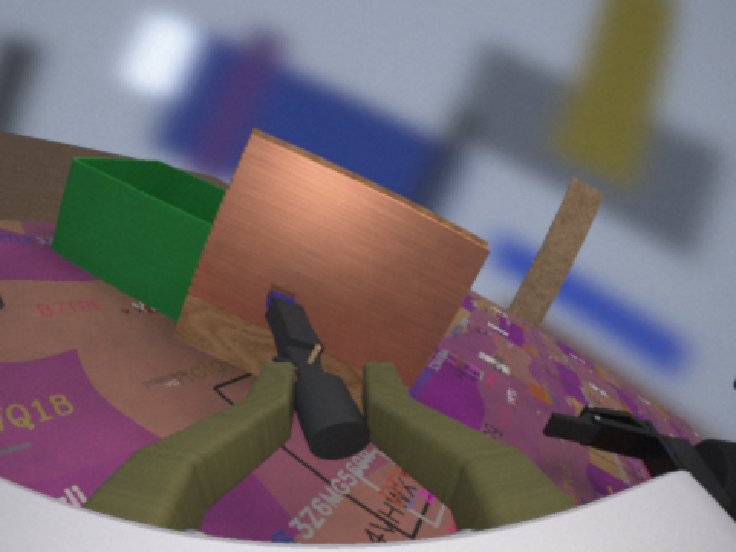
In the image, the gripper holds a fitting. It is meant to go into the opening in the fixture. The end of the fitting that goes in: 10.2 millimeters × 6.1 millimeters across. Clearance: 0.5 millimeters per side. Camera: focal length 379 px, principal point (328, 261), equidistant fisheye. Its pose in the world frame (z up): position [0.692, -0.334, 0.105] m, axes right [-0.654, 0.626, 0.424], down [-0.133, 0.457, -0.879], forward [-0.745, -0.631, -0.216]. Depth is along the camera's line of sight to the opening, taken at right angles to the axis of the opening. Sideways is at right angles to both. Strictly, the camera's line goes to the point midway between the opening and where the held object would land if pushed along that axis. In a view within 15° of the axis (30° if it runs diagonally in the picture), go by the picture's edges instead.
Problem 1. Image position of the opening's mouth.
(281, 295)
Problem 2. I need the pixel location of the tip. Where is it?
(279, 300)
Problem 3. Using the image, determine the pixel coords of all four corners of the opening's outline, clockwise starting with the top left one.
(272, 283), (296, 294), (289, 308), (266, 297)
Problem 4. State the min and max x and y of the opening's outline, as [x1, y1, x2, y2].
[266, 283, 296, 308]
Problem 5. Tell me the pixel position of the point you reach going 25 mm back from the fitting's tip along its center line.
(293, 334)
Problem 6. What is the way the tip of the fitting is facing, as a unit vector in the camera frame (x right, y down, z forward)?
[-0.30, -0.38, 0.87]
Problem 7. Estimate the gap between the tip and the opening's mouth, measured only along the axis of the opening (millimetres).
9.4
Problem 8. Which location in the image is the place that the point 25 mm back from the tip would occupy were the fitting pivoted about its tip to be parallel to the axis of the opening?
(270, 324)
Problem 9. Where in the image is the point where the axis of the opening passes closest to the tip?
(278, 303)
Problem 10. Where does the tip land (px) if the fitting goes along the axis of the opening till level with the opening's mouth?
(282, 292)
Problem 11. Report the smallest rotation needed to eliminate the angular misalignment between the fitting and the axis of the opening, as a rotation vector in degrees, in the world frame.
[1, -1, -20]
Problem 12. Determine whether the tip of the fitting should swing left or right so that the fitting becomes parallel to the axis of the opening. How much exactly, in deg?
20 degrees right
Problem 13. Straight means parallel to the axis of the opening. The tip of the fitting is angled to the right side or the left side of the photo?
It is angled to the left side.
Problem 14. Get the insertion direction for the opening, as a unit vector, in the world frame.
[-0.69, -0.72, 0.00]
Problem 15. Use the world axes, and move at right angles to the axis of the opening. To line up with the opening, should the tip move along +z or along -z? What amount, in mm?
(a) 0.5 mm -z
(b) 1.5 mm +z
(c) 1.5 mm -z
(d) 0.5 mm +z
c
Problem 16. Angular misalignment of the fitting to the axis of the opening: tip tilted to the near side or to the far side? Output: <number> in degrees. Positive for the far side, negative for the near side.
-2
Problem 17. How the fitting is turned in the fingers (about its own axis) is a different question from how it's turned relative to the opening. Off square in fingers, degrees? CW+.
+29°
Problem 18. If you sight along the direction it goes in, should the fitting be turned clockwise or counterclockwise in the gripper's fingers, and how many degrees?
Counterclockwise, 29 degrees
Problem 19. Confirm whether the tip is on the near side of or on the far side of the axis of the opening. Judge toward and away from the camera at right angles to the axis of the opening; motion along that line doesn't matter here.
near side
